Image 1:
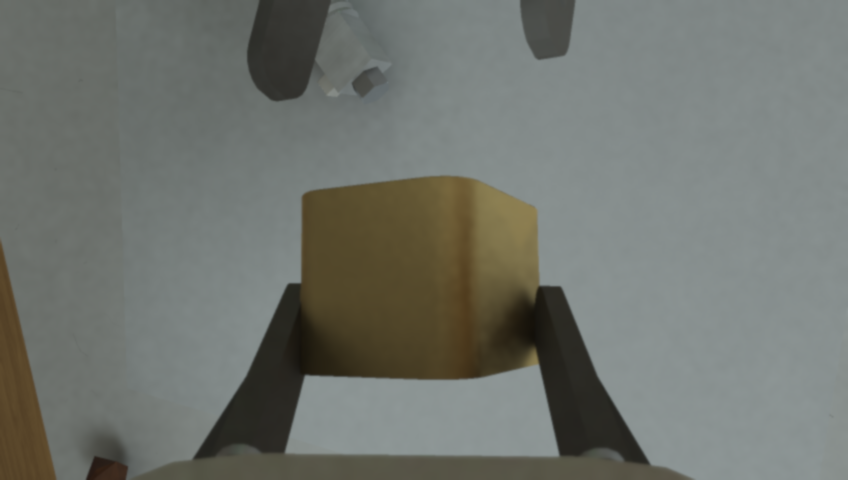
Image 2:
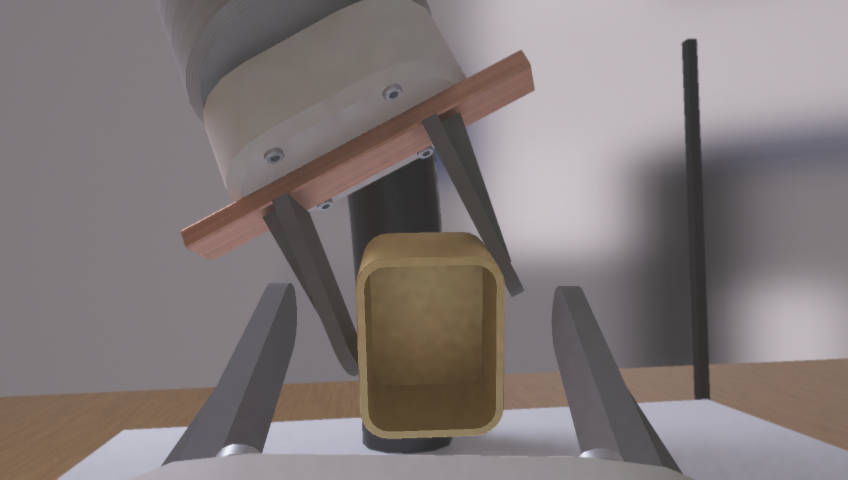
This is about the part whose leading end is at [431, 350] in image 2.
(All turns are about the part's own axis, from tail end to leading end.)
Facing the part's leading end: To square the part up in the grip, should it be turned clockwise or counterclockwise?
counterclockwise
